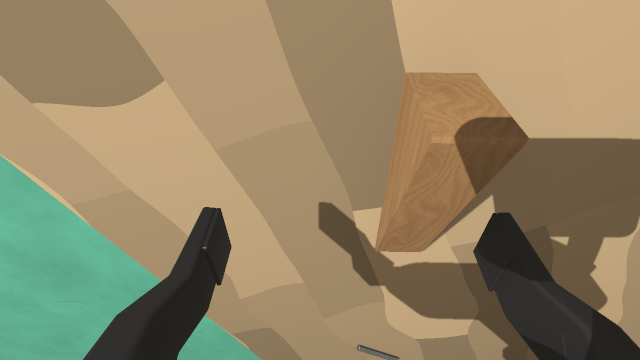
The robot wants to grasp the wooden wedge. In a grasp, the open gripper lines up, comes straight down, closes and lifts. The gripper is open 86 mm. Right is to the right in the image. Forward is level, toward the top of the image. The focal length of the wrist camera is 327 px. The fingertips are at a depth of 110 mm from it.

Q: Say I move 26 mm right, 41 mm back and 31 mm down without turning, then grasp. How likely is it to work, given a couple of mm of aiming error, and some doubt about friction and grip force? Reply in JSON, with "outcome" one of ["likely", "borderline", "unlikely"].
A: {"outcome": "borderline"}

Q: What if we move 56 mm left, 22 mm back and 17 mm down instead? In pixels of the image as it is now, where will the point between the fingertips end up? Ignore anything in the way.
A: (214, 231)

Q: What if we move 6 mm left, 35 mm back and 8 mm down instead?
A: (333, 269)

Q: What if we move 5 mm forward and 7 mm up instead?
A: (355, 238)

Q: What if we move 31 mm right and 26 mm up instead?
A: (470, 305)

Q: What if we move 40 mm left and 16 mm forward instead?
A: (228, 195)

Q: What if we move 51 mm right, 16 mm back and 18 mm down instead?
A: (473, 225)

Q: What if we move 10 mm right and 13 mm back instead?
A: (379, 253)
